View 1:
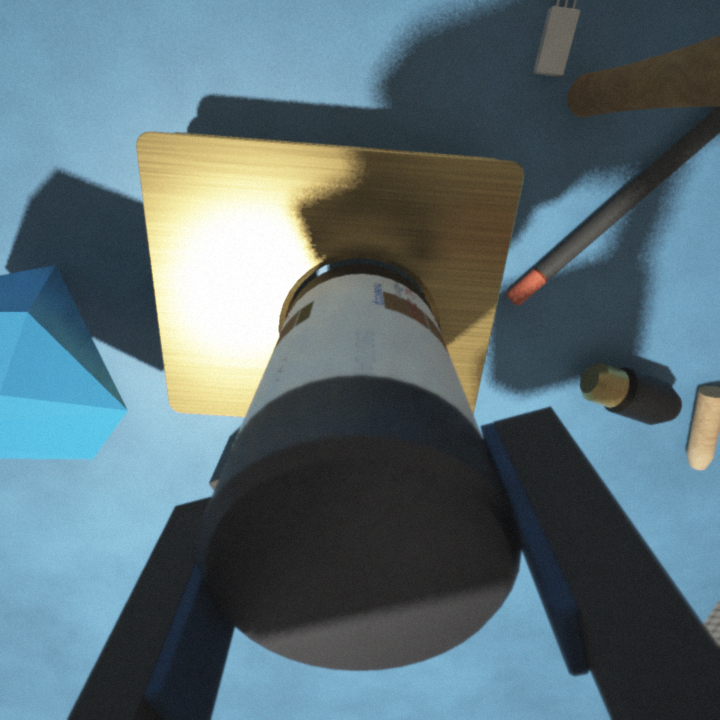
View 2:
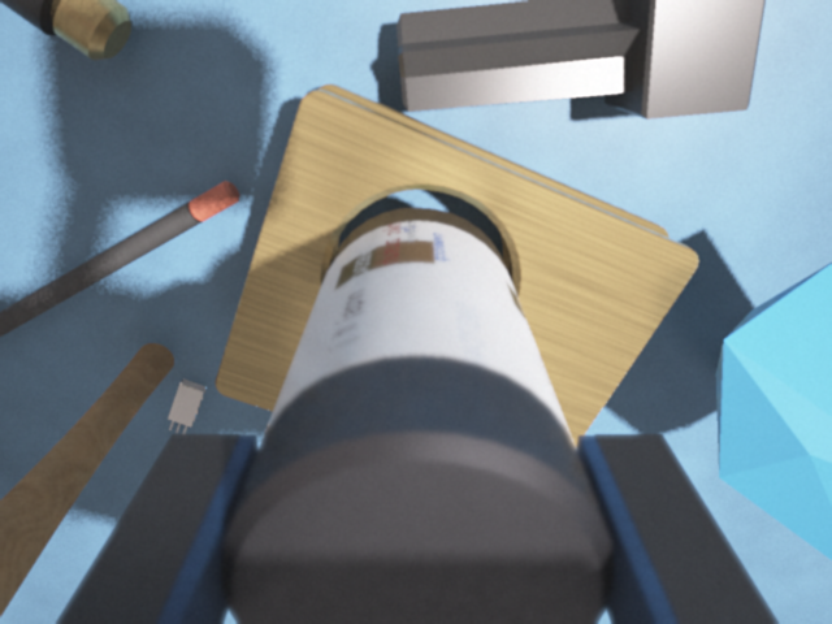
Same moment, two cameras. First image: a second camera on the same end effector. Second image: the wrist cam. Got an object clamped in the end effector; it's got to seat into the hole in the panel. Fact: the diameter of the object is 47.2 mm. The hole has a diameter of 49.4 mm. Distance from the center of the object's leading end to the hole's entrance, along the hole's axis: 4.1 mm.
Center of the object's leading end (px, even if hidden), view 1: (360, 335)
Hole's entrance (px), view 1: (359, 334)
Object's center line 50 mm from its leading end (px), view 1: (360, 424)
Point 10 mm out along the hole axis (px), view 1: (359, 347)
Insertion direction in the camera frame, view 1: [0.00, -0.43, 0.90]
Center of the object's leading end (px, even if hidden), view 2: (417, 294)
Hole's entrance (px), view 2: (420, 283)
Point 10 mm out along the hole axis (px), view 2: (421, 299)
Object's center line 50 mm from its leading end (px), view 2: (417, 407)
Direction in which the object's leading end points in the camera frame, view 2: [0.00, -0.43, 0.90]
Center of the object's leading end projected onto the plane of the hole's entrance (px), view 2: (417, 287)
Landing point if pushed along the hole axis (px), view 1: (360, 330)
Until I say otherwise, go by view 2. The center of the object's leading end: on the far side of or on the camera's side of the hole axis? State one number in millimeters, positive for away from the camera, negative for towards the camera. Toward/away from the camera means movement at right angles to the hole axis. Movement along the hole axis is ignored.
1.2
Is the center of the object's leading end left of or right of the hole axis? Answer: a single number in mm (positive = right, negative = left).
-1.0
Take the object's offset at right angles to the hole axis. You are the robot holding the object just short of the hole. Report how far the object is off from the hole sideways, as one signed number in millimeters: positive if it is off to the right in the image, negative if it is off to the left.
-1.0 mm
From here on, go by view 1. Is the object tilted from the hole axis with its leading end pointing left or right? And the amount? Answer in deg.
0°
